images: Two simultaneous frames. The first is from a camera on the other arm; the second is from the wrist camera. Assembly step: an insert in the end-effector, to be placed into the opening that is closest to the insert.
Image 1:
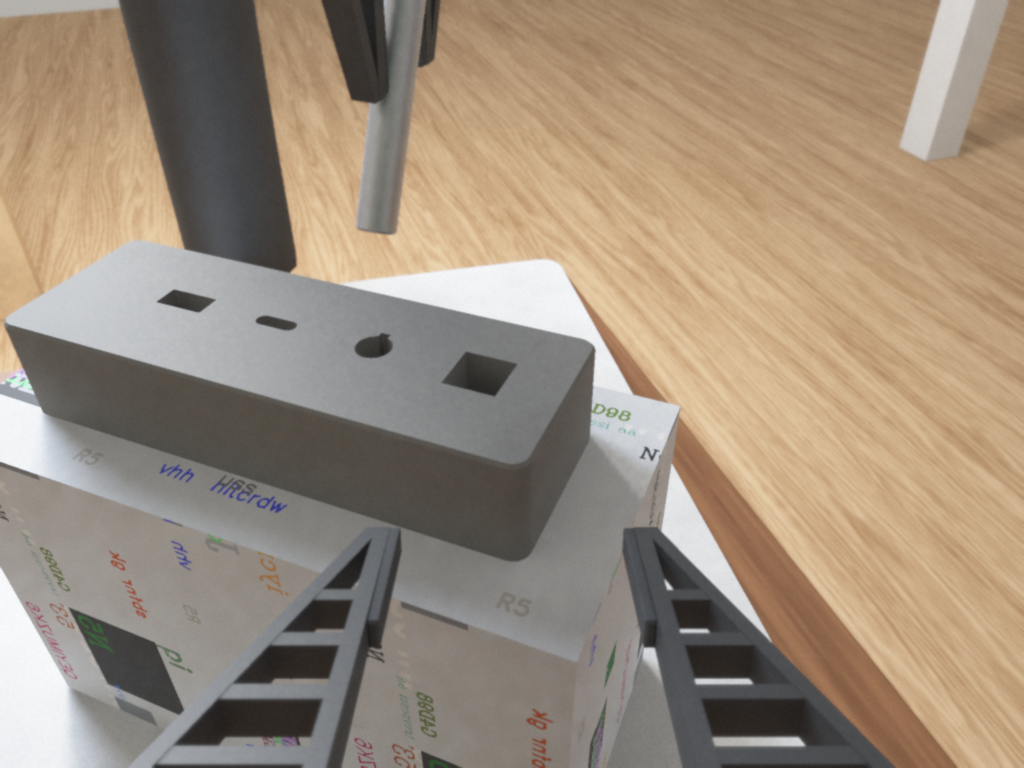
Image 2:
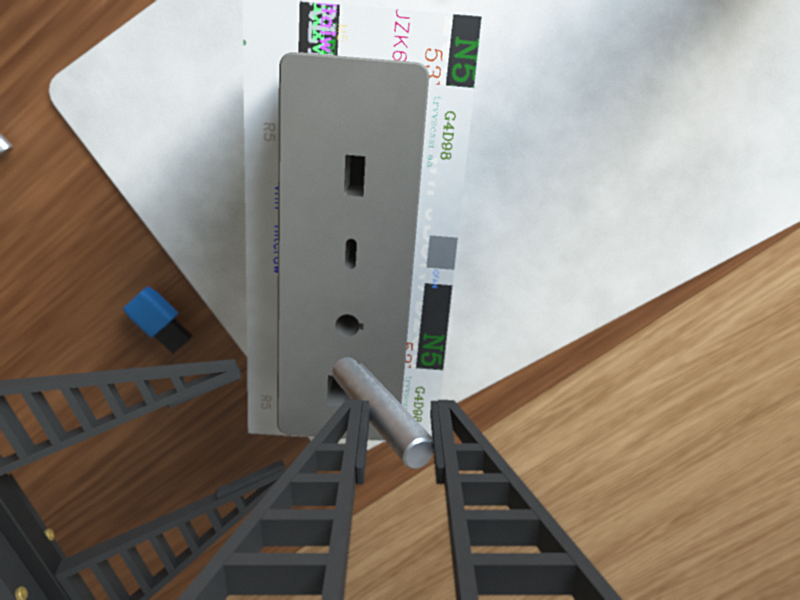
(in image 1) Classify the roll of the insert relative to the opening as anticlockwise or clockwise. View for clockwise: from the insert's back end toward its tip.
Anticlockwise
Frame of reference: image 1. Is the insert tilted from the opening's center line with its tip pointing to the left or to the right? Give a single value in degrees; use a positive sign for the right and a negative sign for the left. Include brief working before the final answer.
Tip at (376, 232)
30 mm back along its center line: (393, 82)
If it were straight, that would be at (359, 87)
The difference has a component of 36.6 px to the right
At about 5.2 px/mm, that's 36.6 / 5.2 = 7.0 mm
Its back end leans asin(7.0 / 30) = 13° that way, so its tip points to the left
Answer: -13
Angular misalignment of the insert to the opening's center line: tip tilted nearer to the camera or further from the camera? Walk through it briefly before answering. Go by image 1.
If it were straight, the insert would be seen about 63° from end-on
It's seen about 86° from end-on
Its back end leans 86 - 63 = 23° further from the camera, so its tip points nearer to the camera
Answer: Nearer
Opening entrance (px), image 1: (373, 347)
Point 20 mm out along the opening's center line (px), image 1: (364, 270)
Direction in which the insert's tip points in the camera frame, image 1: [-0.15, 0.96, 0.22]
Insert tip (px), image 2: (344, 369)
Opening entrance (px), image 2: (347, 325)
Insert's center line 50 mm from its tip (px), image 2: (419, 454)
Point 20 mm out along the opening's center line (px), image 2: (342, 348)
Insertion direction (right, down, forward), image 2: [0.00, -0.33, 0.94]
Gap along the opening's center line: 29.0 mm
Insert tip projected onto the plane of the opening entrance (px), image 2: (351, 333)
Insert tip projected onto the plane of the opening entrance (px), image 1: (389, 346)
